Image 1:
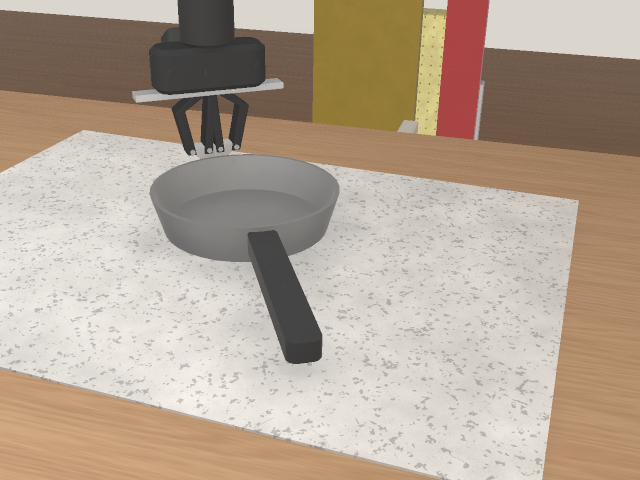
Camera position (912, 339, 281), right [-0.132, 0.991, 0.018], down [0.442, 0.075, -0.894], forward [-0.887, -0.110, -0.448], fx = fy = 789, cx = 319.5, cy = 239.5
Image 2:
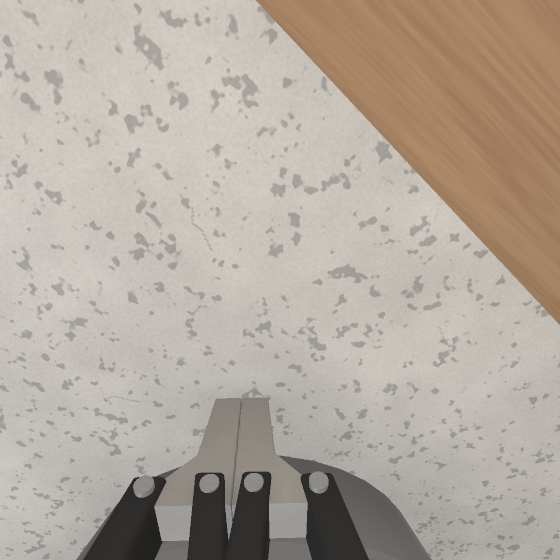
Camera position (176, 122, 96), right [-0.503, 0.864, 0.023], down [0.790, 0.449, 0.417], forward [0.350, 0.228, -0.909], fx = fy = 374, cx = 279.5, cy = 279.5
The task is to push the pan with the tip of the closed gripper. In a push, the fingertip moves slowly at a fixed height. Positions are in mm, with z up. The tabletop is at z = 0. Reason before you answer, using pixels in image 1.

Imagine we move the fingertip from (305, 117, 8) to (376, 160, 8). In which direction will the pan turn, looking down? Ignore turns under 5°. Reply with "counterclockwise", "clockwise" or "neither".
Center of mass: (248, 218)
Path: (153, 193) to (177, 233)
Looking along the push, its line passes 58 mm right of the center of mass.
Pushing on the right turns it counterclockwise.
Answer: counterclockwise
